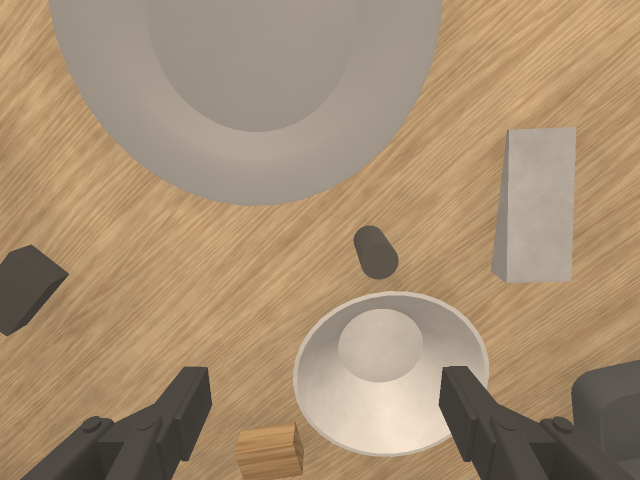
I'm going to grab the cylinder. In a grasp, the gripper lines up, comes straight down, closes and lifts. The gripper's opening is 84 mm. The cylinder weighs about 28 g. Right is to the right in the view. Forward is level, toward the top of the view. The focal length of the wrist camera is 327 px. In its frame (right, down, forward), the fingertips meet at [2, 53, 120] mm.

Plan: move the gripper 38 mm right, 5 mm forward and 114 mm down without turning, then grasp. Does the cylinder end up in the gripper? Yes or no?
No
